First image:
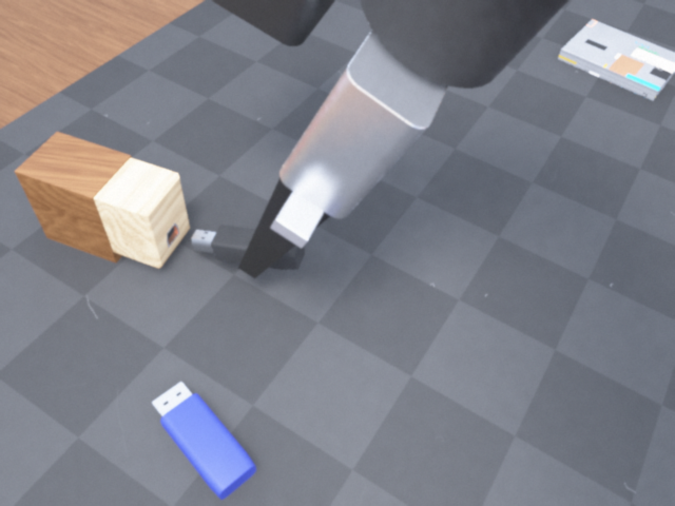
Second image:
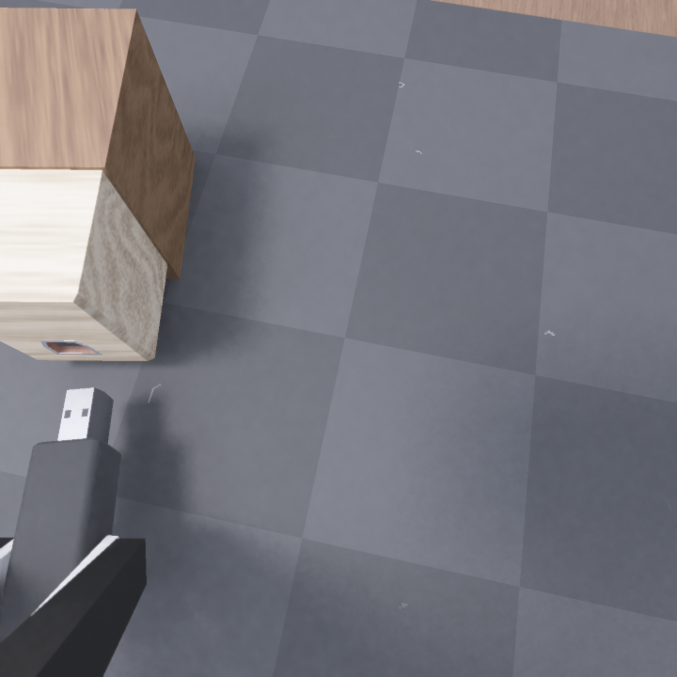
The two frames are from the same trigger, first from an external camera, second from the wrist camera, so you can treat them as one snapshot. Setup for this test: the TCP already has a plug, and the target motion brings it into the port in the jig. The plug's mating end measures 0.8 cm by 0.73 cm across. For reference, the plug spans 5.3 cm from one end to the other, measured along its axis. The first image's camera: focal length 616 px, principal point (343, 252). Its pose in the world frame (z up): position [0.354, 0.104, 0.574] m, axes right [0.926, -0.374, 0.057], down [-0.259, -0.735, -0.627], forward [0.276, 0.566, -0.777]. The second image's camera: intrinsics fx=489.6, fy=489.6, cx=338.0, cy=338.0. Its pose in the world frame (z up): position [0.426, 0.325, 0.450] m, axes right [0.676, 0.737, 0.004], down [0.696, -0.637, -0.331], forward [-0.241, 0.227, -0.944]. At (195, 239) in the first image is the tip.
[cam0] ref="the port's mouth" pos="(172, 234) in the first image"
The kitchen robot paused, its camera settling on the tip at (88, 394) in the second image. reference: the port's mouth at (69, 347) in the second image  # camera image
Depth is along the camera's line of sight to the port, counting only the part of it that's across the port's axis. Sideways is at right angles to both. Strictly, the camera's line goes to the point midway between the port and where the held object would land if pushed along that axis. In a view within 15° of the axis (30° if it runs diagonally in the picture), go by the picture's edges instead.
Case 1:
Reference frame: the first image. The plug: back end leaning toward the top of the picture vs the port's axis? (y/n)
yes
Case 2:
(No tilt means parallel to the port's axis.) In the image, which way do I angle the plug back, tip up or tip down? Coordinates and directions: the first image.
Tip up
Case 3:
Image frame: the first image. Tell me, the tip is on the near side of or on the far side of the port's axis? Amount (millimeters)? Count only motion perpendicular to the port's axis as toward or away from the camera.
5.2 mm to the far side
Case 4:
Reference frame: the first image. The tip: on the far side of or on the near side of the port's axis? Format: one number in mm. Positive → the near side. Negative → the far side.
-5.2
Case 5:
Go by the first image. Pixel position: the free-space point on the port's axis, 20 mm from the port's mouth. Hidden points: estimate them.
(210, 247)
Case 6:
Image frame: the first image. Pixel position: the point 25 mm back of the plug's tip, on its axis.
(243, 245)
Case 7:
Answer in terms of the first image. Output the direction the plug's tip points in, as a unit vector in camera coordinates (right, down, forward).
[-0.96, -0.13, 0.24]
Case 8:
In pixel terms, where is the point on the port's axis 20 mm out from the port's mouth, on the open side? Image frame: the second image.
(50, 440)
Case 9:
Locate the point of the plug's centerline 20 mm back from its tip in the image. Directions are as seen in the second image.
(73, 487)
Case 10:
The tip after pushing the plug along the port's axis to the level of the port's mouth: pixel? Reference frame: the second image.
(95, 352)
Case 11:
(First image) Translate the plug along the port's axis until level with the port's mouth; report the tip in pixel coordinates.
(178, 232)
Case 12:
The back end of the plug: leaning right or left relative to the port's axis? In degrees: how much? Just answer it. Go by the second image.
1° right
